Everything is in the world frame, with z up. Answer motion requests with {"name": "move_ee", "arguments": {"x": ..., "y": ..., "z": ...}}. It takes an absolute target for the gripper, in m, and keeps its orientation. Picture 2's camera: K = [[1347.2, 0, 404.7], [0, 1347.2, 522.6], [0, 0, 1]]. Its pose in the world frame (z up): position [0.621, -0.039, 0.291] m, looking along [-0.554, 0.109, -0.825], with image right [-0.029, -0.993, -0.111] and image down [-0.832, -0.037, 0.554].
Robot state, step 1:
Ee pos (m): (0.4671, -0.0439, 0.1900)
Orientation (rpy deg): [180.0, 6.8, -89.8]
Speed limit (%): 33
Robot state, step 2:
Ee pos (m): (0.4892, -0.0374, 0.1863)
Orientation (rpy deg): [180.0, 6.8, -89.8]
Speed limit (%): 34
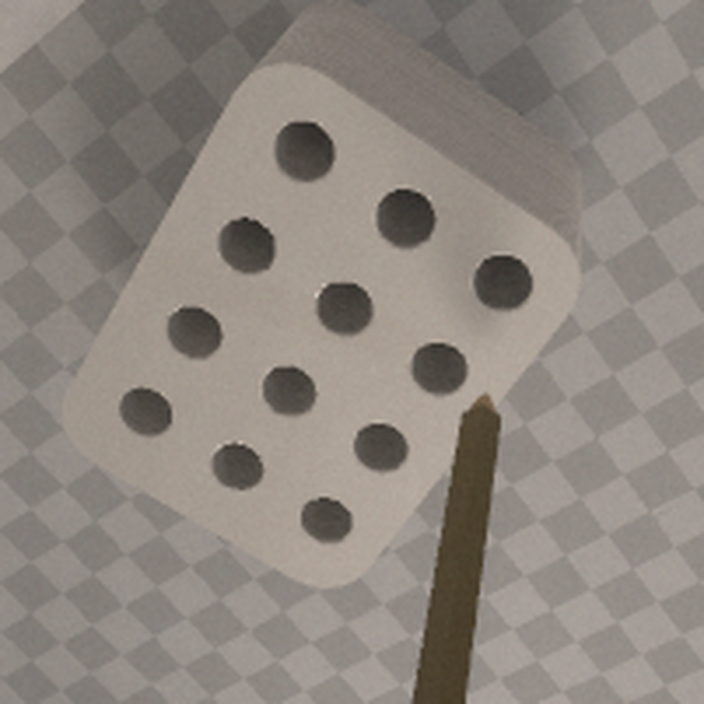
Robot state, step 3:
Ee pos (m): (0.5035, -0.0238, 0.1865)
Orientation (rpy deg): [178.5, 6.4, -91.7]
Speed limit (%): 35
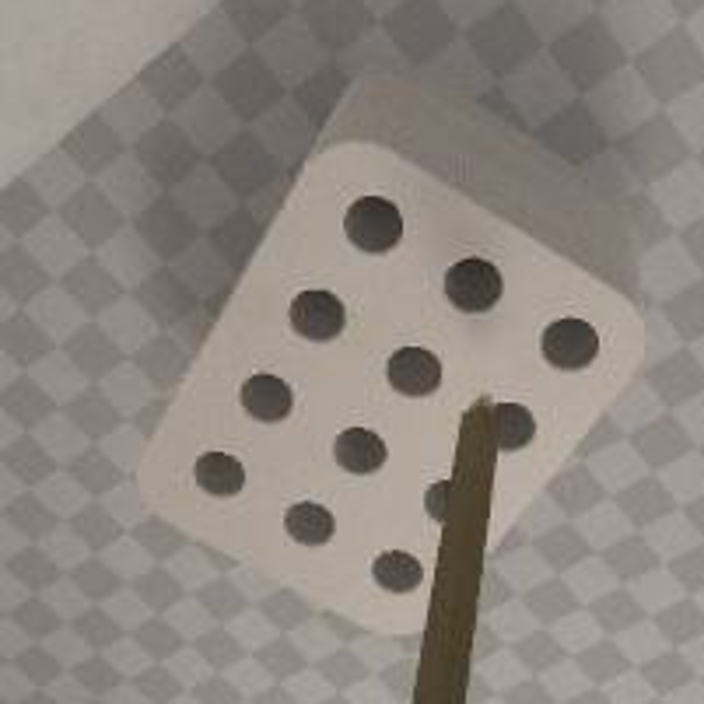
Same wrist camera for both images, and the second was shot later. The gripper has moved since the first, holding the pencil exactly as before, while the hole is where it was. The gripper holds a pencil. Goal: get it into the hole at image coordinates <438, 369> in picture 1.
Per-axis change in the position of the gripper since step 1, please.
(0.0364, 0.0201, -0.0035)

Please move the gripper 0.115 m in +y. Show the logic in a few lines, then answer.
Now at (0.5035, -0.0238, 0.1865)
Move by (0.0000, 0.1150, 0.0000)
x: 0.5035 + 0.0000 = 0.5035
y: -0.0238 + 0.1150 = 0.0912
z: 0.1865 + 0.0000 = 0.1865
So: {"name": "move_ee", "arguments": {"x": 0.5035, "y": 0.0912, "z": 0.1865}}

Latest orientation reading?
[178.5, 6.4, -91.7]
